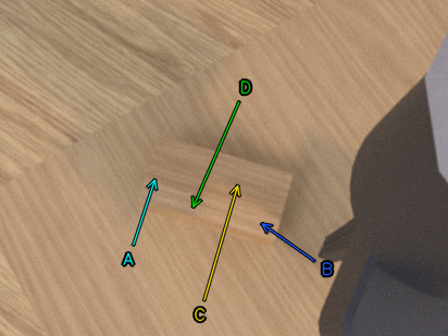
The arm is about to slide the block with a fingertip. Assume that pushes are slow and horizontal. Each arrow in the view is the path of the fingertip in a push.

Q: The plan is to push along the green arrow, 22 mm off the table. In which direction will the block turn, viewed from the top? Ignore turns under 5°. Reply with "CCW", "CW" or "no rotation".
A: CCW
